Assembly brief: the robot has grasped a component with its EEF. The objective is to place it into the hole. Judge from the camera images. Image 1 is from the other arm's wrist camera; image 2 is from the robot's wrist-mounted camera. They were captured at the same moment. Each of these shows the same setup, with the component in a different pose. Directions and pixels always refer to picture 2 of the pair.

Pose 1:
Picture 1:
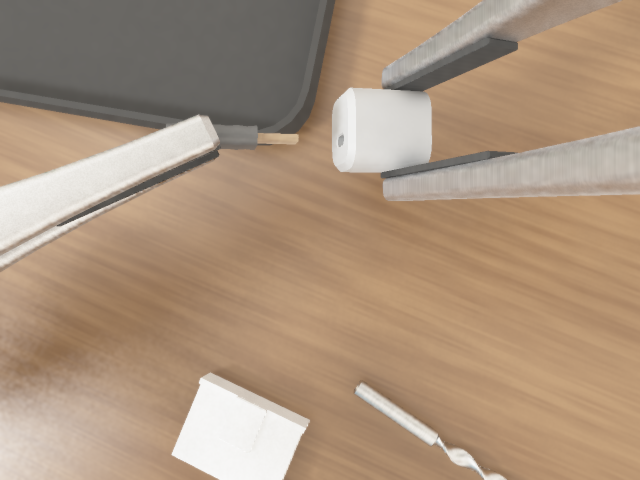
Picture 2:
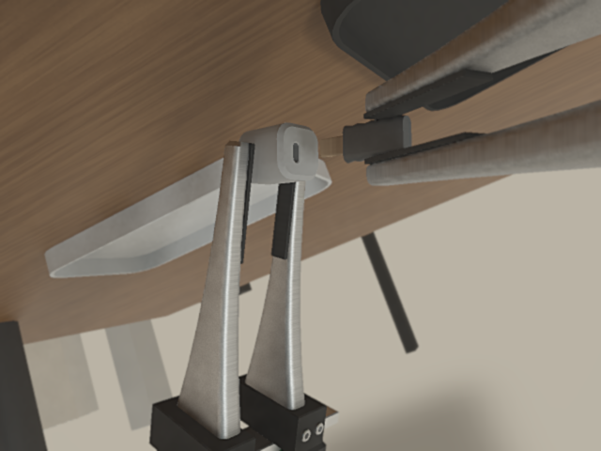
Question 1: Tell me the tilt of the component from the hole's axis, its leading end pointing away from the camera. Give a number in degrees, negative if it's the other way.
0

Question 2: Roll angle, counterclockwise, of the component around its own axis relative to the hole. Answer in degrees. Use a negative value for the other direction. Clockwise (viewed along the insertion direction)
0

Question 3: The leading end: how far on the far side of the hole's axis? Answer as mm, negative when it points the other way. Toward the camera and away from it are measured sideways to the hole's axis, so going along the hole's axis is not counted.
0.0
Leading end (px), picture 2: (321, 148)
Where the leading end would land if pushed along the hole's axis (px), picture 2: (296, 152)

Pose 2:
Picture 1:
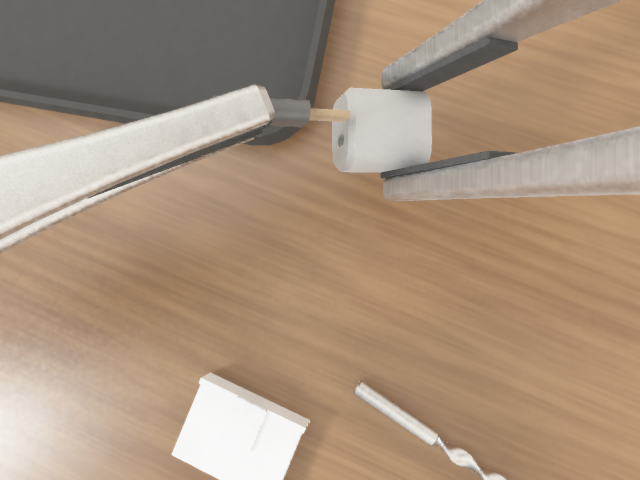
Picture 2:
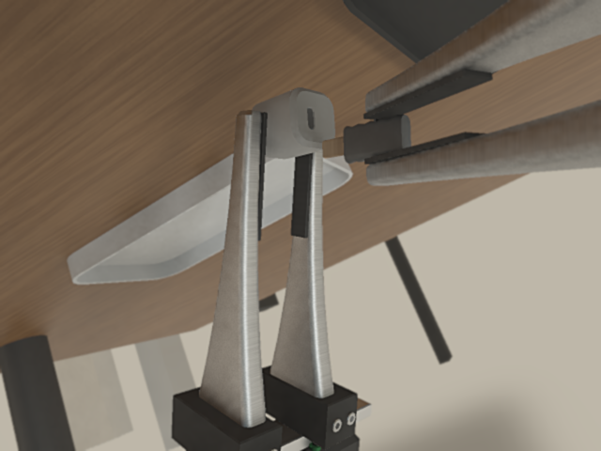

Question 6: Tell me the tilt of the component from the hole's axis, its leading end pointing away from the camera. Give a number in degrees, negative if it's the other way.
1

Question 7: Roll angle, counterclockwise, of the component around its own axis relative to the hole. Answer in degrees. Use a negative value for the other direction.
0

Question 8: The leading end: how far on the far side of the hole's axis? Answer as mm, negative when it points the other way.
1.1
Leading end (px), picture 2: (324, 149)
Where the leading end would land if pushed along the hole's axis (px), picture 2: (322, 150)

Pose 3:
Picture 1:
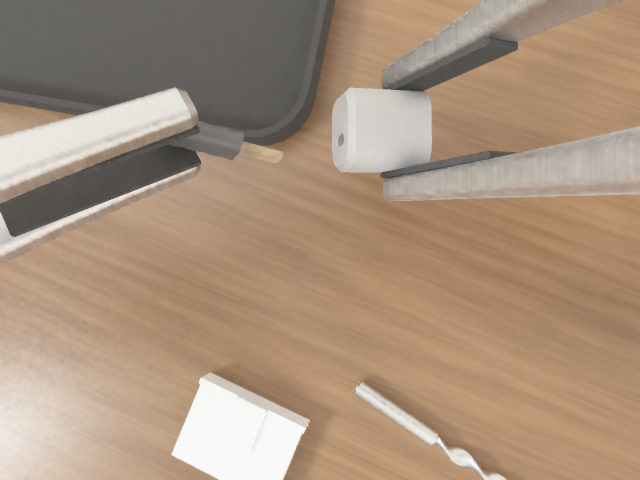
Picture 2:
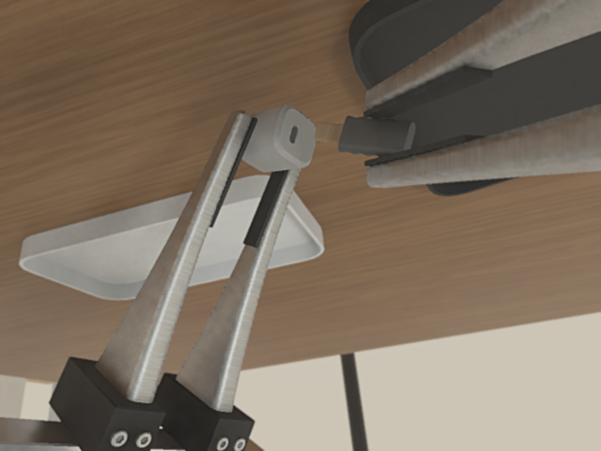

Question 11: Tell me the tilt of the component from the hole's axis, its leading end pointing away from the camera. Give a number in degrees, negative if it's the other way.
-5

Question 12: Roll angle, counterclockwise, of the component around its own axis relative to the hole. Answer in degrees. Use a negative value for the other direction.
7

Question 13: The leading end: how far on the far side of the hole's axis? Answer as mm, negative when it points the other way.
-7.2
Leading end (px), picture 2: (317, 131)
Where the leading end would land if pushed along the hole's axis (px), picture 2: (280, 138)

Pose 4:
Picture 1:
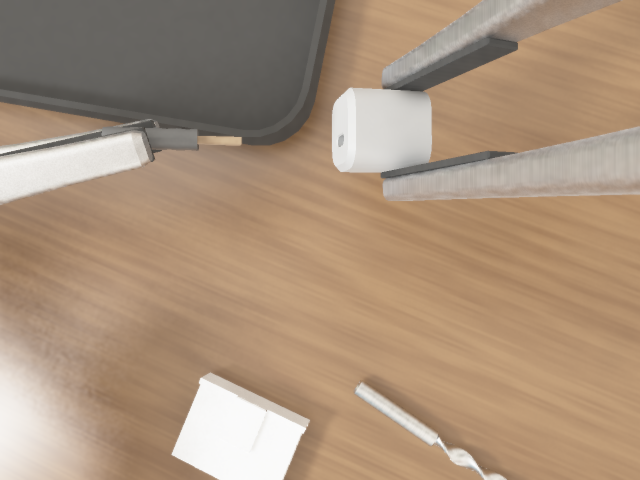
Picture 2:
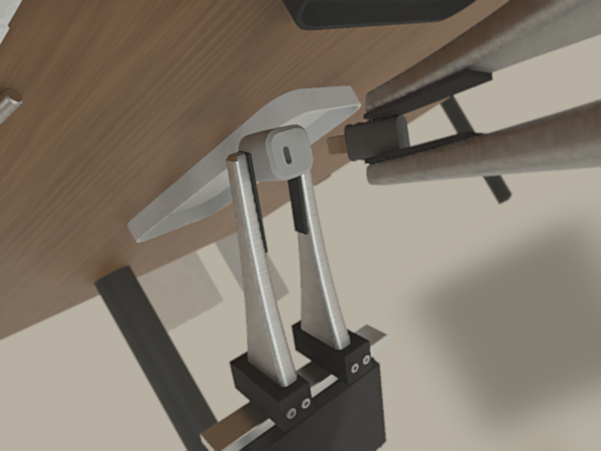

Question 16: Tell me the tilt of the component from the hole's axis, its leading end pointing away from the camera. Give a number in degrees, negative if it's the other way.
0

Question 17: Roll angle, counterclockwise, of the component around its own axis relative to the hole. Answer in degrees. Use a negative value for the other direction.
-6

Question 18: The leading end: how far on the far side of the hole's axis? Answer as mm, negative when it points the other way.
-0.8
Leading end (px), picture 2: (329, 146)
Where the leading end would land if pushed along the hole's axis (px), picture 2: (285, 152)

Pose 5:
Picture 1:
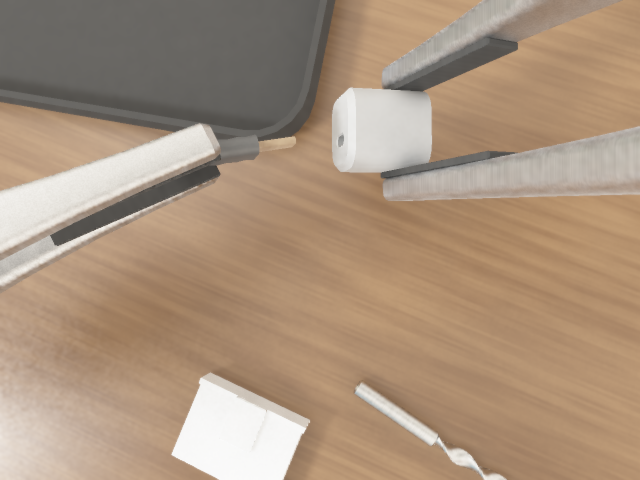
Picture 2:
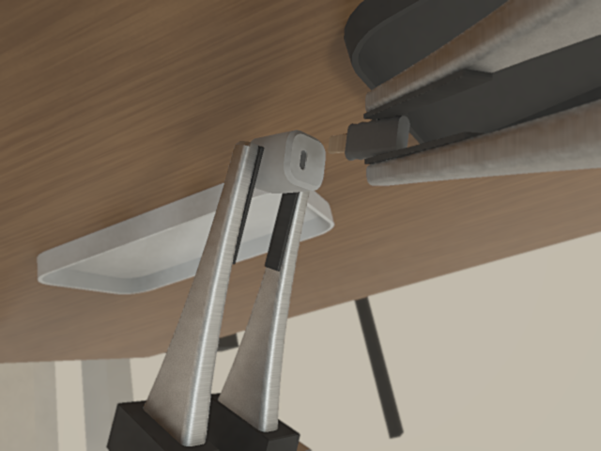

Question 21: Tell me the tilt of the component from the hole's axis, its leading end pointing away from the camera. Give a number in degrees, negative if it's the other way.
12

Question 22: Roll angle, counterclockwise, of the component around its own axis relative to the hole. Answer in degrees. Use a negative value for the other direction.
4

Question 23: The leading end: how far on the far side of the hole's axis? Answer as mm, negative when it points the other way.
1.5
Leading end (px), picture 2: (330, 144)
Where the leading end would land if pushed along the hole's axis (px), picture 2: (304, 149)

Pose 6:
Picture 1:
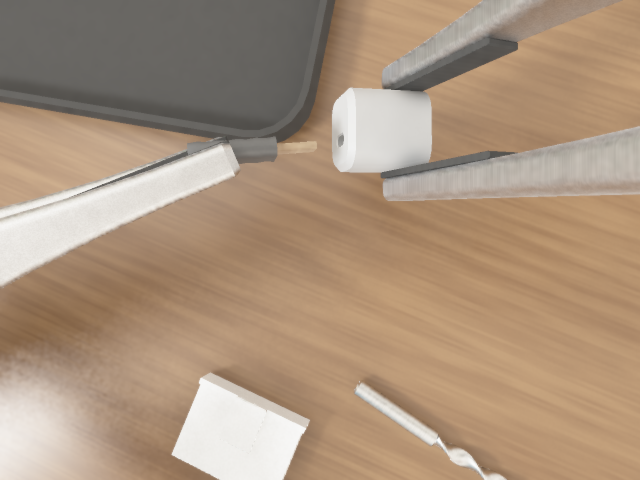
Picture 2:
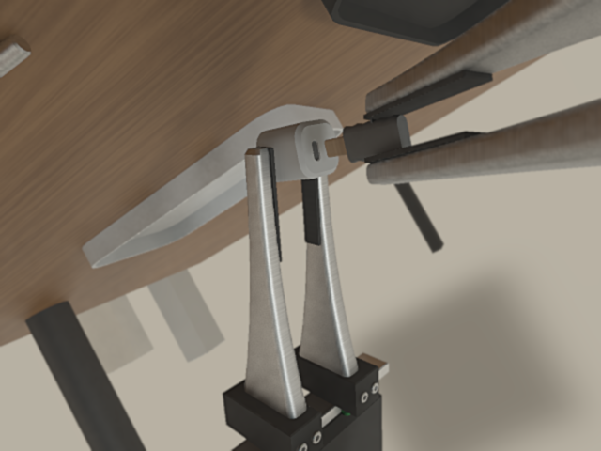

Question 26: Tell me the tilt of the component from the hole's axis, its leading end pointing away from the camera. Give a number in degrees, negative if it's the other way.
5

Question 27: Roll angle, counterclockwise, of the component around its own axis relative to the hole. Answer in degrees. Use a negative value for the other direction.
3

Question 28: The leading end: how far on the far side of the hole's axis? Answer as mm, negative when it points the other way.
-1.7
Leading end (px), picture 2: (327, 148)
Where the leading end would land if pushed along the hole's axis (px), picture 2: (312, 151)
